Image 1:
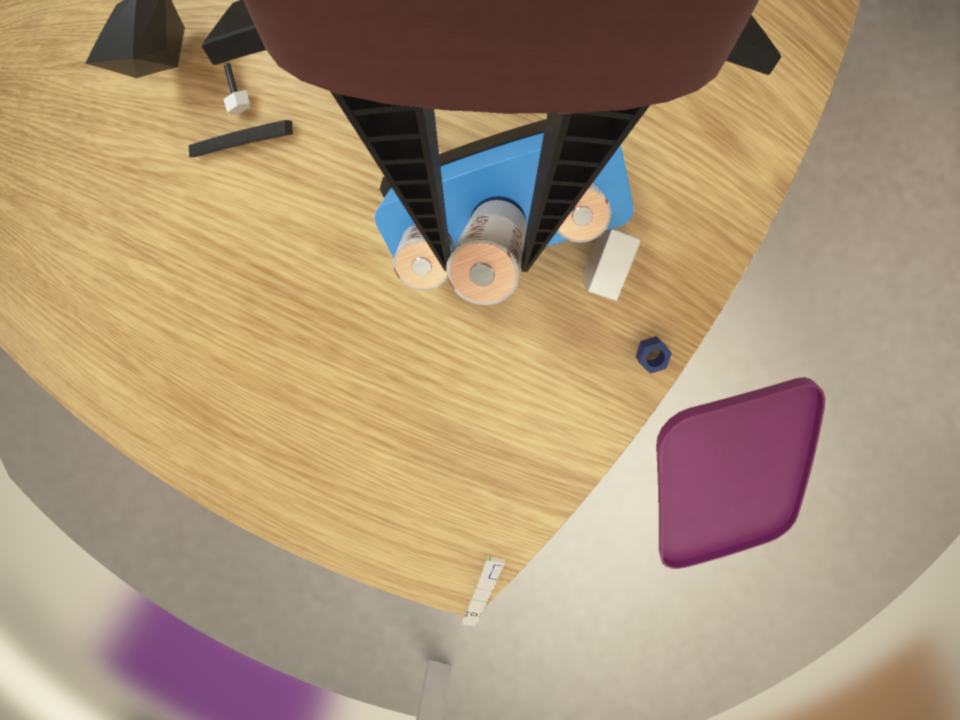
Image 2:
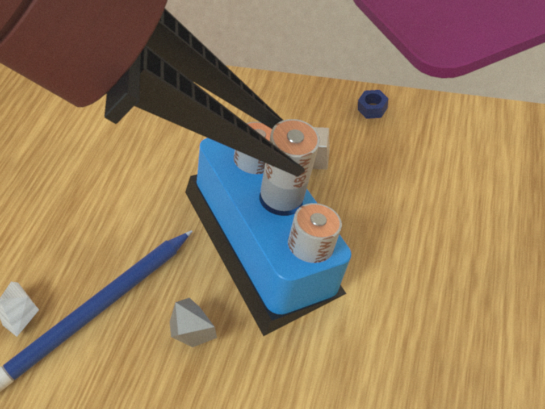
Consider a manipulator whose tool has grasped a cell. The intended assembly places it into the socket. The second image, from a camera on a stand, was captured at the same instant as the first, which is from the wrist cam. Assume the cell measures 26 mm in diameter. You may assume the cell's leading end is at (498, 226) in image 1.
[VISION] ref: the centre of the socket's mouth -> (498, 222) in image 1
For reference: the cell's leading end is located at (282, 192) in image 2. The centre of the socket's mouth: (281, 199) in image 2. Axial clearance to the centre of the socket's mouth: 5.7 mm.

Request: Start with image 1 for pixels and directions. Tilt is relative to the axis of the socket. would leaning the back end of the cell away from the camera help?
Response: yes
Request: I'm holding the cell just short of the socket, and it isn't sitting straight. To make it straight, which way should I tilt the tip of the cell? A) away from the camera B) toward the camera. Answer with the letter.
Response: B
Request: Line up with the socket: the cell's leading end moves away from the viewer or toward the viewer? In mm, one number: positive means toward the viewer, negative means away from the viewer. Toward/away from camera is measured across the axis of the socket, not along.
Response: -0.1
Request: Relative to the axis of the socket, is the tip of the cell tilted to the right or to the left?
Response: right
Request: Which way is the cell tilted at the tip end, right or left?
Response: Right
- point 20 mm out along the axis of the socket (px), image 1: (499, 239)
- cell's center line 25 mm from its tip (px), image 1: (491, 247)
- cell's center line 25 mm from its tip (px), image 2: (288, 166)
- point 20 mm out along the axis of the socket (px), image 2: (286, 175)
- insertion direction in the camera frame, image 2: [-0.15, 0.68, 0.72]
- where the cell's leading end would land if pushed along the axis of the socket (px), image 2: (281, 199)
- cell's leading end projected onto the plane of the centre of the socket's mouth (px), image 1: (497, 222)
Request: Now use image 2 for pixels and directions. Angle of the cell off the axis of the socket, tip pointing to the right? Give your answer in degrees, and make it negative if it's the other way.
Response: 0
